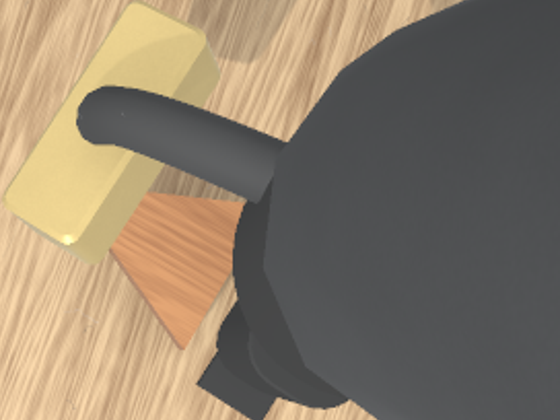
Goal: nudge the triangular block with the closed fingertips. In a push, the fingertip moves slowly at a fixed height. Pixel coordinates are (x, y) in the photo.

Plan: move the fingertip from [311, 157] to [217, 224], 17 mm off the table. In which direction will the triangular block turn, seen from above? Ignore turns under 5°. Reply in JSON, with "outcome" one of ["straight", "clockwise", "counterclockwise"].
{"outcome": "clockwise"}
